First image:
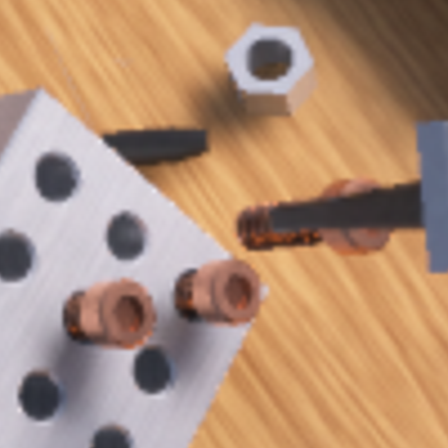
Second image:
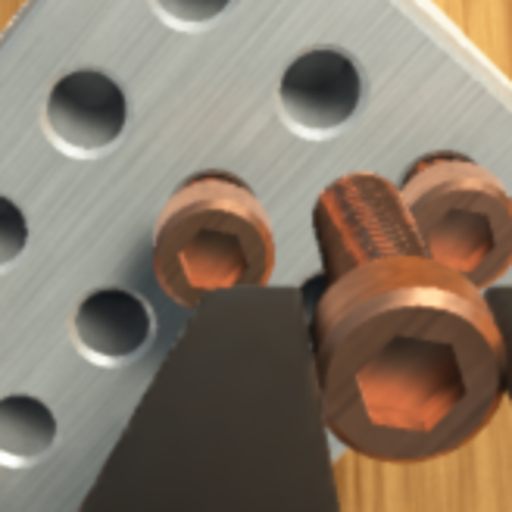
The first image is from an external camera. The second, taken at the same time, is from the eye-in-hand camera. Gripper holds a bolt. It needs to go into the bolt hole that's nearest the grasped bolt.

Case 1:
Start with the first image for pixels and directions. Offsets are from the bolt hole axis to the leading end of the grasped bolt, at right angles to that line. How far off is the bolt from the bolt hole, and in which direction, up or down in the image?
1 mm down
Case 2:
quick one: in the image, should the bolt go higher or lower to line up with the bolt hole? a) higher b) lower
a
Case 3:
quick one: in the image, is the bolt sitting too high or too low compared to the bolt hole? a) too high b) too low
b
